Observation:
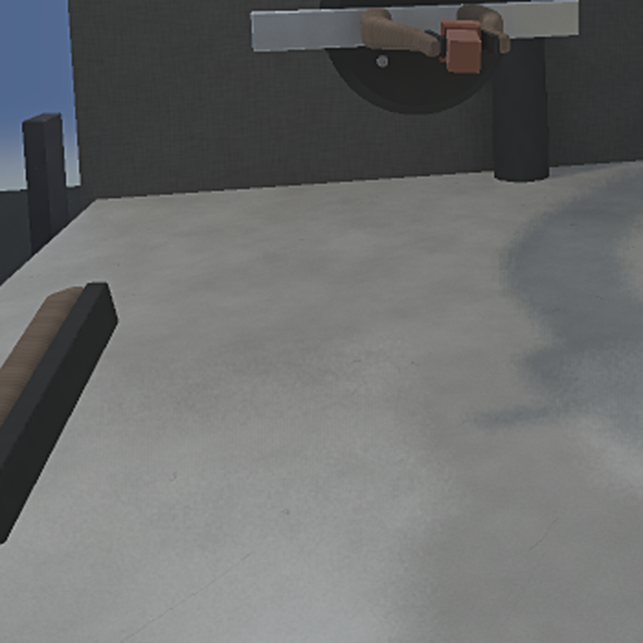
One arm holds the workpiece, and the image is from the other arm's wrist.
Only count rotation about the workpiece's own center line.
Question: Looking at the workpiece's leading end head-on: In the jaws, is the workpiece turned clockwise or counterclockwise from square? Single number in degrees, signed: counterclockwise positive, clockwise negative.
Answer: -4
